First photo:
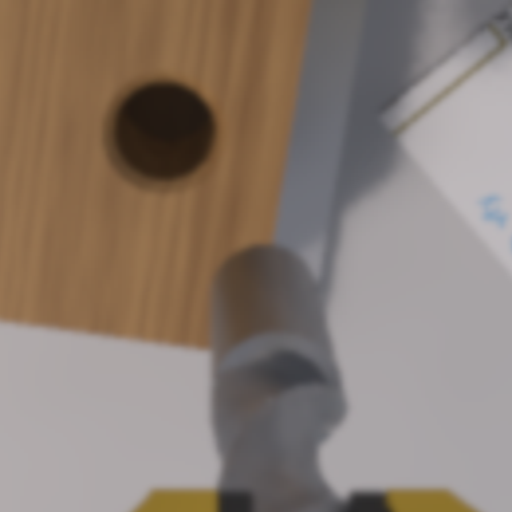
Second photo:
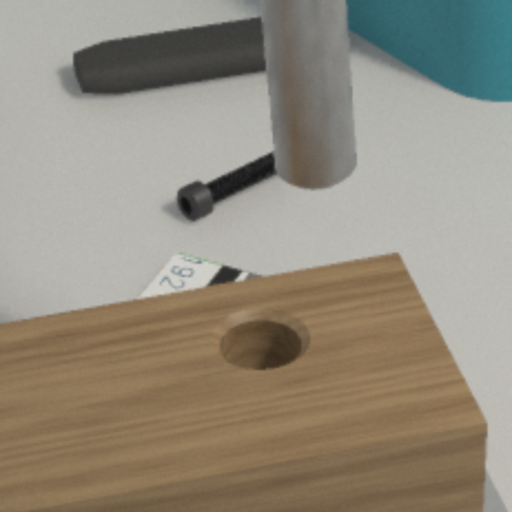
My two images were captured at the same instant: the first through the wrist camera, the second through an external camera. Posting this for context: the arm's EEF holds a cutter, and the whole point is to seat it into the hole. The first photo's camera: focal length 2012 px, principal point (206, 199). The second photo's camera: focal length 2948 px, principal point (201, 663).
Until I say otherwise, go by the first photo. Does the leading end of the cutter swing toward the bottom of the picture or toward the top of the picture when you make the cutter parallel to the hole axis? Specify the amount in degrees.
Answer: up, 4°
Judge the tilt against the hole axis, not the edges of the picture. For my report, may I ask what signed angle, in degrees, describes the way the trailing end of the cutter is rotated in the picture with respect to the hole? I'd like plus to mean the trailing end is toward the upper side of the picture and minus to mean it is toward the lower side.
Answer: +4°
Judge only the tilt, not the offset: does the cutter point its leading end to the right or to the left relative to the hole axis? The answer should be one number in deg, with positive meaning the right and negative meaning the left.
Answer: 0
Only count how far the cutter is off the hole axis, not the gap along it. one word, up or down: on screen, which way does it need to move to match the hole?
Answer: up
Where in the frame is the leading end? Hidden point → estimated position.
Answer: (264, 295)
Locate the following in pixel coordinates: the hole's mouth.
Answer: (164, 133)
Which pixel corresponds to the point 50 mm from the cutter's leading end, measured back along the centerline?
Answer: (281, 425)
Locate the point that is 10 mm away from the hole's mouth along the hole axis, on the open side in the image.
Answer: (162, 151)
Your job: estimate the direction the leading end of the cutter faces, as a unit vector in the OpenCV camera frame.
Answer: [0.00, -0.17, 0.98]
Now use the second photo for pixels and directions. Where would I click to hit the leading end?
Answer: (316, 170)
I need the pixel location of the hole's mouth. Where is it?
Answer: (260, 338)
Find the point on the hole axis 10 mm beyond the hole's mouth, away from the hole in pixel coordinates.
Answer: (259, 283)
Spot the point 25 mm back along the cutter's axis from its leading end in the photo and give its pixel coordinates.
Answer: (304, 23)
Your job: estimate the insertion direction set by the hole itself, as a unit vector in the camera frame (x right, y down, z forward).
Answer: [0.03, 0.72, 0.69]
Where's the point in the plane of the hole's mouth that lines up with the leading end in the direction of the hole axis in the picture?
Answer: (316, 271)
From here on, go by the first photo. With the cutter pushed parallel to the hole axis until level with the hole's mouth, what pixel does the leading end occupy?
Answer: (260, 251)
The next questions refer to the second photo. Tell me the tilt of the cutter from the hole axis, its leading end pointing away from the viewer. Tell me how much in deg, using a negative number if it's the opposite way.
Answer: +1
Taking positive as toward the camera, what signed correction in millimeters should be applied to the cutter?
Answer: +16.0 mm
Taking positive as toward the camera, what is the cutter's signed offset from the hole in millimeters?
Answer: -16.0 mm
